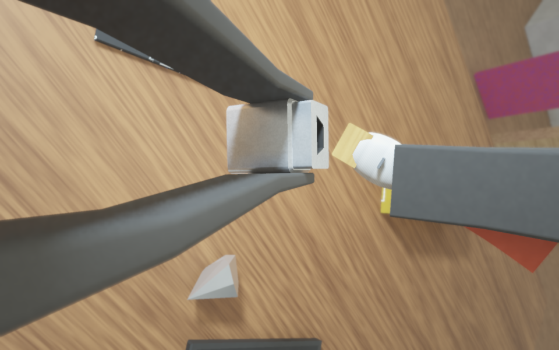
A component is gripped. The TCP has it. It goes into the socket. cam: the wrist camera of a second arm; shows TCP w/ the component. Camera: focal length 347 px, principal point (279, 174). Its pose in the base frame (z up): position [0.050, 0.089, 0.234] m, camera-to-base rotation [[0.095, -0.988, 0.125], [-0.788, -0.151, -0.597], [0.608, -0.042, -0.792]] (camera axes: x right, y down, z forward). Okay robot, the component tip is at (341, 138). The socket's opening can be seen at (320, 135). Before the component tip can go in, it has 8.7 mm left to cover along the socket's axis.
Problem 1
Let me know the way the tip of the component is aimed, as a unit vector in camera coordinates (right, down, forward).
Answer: [-0.80, -0.52, 0.30]

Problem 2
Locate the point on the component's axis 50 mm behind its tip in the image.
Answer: (478, 216)

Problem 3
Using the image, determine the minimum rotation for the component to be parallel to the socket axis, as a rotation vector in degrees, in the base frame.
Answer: [-13, 27, 12]

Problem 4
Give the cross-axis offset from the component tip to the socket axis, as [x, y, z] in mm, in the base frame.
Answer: [1.8, -0.6, -0.3]

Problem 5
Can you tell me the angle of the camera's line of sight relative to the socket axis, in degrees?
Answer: 68°

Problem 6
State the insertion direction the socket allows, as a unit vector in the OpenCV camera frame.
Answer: [-0.87, 0.01, 0.48]

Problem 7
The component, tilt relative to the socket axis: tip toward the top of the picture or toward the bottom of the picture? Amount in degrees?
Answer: Up, 32°

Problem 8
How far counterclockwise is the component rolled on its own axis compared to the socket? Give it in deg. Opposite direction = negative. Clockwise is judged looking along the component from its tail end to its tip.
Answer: 3

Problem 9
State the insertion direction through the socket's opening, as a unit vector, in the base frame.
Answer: [-0.03, 0.40, -0.92]

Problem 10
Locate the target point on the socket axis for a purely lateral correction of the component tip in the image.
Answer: (342, 134)

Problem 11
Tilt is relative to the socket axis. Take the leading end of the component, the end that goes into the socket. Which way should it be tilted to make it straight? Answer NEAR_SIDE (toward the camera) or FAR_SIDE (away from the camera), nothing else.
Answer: FAR_SIDE

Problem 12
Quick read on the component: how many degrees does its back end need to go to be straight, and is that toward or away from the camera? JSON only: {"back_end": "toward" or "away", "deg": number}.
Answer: {"back_end": "toward", "deg": 5}

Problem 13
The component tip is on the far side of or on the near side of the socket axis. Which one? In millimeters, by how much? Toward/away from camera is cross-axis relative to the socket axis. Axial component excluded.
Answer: Near side, 1.2 mm

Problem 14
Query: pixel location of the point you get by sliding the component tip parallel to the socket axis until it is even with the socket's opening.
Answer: (319, 140)

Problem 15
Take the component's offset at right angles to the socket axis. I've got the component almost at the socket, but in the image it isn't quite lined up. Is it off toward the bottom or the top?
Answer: bottom

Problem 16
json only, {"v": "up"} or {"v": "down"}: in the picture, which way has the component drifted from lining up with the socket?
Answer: {"v": "down"}

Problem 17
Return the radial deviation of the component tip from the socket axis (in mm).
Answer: 1.9 mm
